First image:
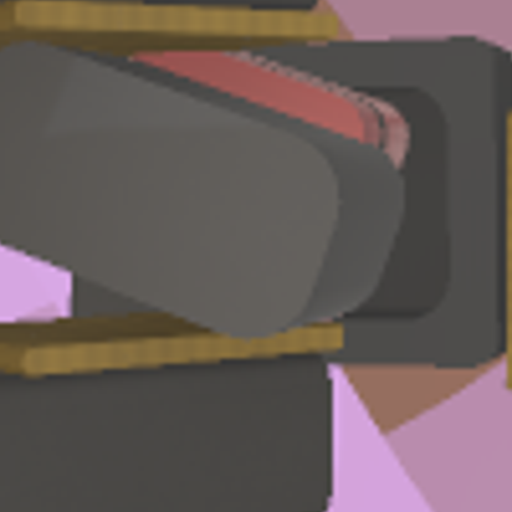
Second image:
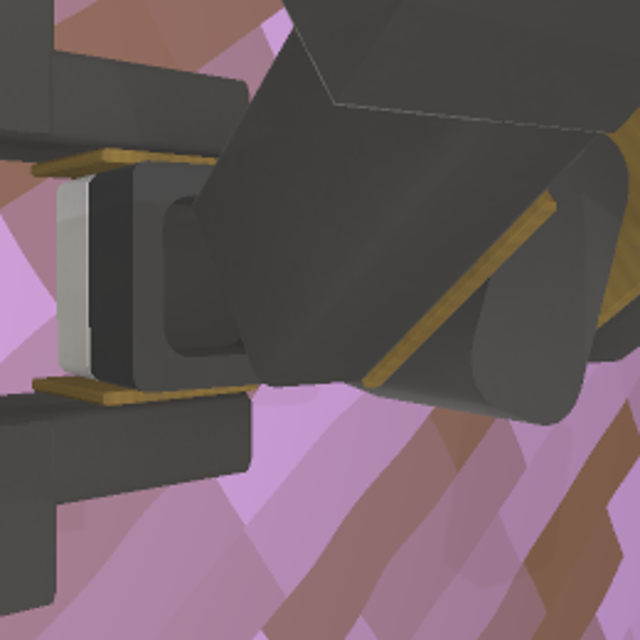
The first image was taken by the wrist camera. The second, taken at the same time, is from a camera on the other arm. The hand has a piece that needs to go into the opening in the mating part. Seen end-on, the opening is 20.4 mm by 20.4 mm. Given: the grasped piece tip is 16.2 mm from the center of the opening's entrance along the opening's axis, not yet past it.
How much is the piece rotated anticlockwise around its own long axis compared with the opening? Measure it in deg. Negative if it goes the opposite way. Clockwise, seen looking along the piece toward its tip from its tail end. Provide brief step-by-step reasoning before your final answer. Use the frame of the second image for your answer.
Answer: Across its tip, its midline runs from [297, 340] to [340, 200]
Matched to the opening, that would run from [319, 344] to [318, 194]
So it's rolled about 21° clockwise
Answer: -21

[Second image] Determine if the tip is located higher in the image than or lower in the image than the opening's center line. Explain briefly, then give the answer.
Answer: Tip at [319, 269], opening at [234, 276]
Gap along the axis ≈ 16.2 mm
Pushed straight in, it lands at [246, 270]
Its miss has a component of 5.3 px toward the top of the picture
Scale that way ≈ 7.68 px/mm
Offset = 5.3 / 7.68 = 0.7 mm
Answer: higher

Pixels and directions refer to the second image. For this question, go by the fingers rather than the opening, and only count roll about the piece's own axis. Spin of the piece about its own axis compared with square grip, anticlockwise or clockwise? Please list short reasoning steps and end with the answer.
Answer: Across its tip, its midline runs from [297, 340] to [340, 200]
Square in the fingers, that would run from [319, 344] to [318, 194]
So it's rolled about 21° clockwise
Answer: clockwise

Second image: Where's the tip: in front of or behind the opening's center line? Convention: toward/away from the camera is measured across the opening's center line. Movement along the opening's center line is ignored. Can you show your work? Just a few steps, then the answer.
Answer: The second image: tip at [319, 269], opening at [234, 276]
The first image: tip at [277, 184], opening at [334, 204]
Let g be the gap along the axis, d the offset away from the second image's camera, and s the offset downward in the second image
s ≈ -0.7 mm
In the second image it looks 9.8 mm out along the axis: 0.5 g + 0.86 d = 9.8
In the first image it looks -1.9 mm across the axis (down is positive): -1.0 d + 0.04 s = -1.9
Solving: g = 16.4 mm, d = 1.9 mm
Answer: behind

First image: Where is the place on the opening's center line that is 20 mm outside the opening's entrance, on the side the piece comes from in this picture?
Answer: [273, 208]

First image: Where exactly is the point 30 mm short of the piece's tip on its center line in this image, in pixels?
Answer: [154, 187]

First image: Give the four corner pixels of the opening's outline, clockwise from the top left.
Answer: [221, 92], [447, 84], [450, 320], [226, 319]

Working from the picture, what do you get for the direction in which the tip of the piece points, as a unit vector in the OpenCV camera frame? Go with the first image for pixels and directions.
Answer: [0.30, -0.04, 0.95]

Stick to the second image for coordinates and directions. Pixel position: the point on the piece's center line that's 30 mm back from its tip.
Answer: [521, 266]

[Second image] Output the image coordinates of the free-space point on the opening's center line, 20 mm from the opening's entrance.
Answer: [325, 275]

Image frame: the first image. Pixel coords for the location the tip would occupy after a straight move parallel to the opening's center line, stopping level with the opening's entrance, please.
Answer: [326, 183]
